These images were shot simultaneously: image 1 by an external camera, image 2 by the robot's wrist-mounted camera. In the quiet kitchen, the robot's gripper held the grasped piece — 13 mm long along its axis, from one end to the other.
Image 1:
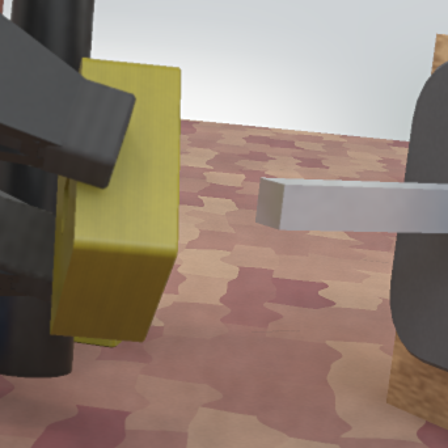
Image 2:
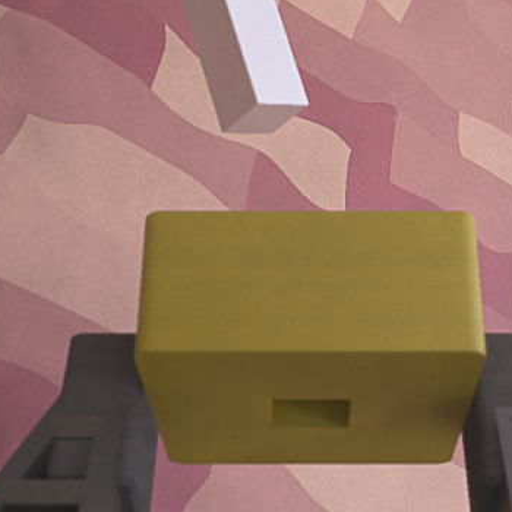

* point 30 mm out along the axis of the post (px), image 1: [81, 198]
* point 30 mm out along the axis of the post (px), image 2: [355, 404]
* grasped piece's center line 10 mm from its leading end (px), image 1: [90, 202]

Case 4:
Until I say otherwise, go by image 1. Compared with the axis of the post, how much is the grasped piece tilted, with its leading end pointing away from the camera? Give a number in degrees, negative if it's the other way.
-22

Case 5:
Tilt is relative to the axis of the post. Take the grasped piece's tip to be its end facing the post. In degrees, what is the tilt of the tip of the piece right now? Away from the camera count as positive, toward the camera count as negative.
-22°

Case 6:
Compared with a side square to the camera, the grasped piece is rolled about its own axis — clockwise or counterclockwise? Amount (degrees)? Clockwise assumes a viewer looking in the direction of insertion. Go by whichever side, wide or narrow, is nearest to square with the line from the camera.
29° counterclockwise
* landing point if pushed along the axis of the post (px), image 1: [269, 211]
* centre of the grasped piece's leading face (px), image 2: [310, 284]
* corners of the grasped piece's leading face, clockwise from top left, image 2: [143, 208], [476, 208], [443, 345], [177, 345]
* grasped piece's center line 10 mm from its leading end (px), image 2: [310, 379]

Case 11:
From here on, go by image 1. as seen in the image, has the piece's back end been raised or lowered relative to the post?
it's been raised.

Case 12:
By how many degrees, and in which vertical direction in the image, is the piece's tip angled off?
4° down
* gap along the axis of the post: 17 mm
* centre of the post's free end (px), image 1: [269, 203]
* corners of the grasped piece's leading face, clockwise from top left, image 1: [182, 63], [178, 254], [143, 345], [148, 169]
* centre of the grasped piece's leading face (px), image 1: [162, 208]
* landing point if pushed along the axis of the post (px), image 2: [259, 124]
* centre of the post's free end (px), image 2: [265, 119]
